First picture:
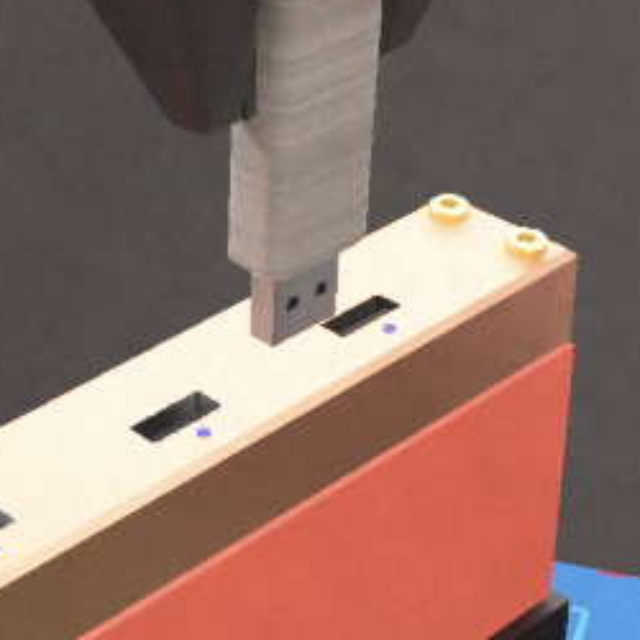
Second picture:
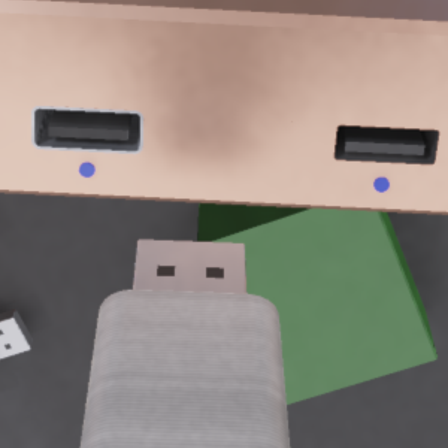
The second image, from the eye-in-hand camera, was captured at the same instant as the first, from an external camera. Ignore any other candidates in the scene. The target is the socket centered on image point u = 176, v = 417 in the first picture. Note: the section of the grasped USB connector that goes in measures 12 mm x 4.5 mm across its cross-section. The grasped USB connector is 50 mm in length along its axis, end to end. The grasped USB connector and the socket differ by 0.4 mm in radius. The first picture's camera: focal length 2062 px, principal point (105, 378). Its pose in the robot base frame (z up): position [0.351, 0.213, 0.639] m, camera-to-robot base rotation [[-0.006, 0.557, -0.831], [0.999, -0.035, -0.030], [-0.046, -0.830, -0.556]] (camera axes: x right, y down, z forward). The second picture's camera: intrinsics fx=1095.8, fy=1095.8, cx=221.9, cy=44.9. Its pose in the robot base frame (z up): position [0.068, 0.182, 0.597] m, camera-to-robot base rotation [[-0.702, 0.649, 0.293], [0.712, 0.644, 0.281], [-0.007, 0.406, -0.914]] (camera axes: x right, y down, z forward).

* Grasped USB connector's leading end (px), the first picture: (292, 325)
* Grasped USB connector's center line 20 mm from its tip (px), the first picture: (299, 192)
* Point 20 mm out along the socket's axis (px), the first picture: (172, 289)
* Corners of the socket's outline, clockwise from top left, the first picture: (127, 428), (197, 390), (224, 405), (154, 444)
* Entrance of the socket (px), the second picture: (87, 130)
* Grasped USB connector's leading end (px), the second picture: (190, 256)
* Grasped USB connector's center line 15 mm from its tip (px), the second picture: (188, 347)
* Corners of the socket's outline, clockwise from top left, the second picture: (34, 108), (140, 113), (139, 151), (34, 146)
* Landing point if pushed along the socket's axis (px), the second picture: (193, 197)
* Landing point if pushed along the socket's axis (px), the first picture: (292, 403)
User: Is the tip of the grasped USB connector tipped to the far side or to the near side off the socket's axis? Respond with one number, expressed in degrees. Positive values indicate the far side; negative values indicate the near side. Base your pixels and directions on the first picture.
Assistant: 1
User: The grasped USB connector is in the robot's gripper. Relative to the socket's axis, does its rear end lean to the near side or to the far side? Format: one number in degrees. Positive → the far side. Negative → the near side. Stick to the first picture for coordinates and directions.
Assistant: -1
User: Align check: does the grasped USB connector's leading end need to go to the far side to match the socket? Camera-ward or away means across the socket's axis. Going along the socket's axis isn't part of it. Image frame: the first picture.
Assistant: No
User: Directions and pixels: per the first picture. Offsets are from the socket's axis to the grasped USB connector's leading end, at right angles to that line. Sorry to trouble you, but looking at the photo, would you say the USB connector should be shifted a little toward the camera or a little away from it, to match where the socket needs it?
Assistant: toward
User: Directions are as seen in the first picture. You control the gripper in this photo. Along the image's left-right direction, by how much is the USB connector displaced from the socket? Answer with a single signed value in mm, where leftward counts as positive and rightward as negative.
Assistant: -15.5 mm
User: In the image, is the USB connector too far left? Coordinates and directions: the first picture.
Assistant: No
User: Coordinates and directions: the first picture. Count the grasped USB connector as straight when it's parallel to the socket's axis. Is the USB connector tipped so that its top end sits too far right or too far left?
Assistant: right
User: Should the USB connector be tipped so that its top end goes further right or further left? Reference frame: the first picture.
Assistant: left
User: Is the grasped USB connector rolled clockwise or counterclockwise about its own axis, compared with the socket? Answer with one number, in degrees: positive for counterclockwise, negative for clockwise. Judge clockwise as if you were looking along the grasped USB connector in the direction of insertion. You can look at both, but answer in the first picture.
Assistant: 0
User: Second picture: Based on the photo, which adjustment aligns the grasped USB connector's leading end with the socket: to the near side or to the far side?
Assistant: Near side
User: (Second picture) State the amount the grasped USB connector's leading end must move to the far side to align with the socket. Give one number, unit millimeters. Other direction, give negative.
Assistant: -7.3
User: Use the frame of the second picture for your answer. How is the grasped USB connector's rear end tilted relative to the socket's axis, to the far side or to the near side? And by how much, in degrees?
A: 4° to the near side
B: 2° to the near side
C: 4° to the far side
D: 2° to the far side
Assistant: D
